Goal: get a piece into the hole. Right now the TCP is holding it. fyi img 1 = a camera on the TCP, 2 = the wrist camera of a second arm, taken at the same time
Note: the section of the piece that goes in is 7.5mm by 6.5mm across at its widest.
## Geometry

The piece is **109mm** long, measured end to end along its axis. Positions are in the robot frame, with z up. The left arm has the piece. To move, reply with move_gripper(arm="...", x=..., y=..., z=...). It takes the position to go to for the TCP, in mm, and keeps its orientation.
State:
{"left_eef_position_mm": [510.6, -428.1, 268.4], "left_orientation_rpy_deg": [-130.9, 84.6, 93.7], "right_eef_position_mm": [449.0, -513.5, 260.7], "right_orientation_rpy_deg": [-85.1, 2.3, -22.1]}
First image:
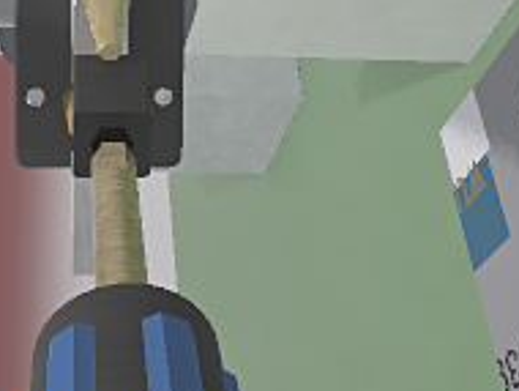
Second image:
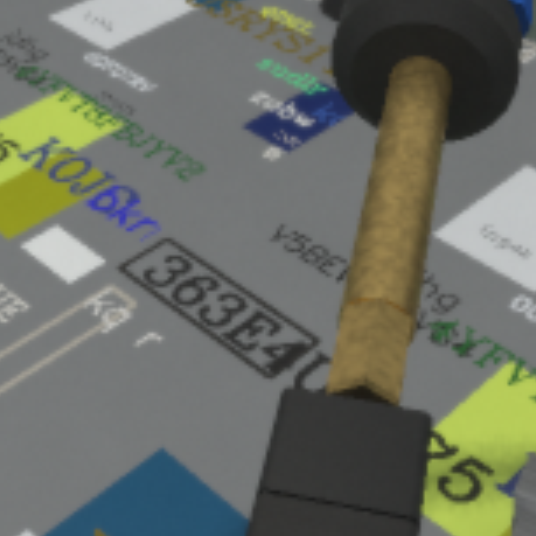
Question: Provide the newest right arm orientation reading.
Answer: [-85.1, 2.3, -22.1]

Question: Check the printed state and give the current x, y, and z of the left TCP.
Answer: [510.6, -428.1, 268.4]
